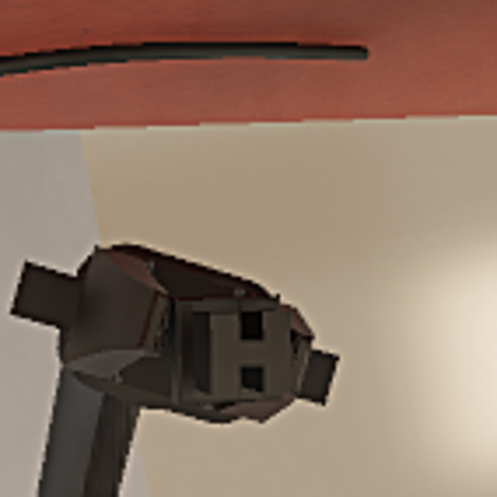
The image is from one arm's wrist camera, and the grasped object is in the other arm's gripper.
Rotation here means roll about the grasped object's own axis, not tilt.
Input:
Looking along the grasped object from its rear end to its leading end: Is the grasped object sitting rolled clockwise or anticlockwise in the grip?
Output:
clockwise
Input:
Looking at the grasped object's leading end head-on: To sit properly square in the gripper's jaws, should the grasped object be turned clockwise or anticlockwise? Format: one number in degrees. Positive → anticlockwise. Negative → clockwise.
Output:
-18
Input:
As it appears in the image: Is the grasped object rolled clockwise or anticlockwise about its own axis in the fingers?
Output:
anticlockwise
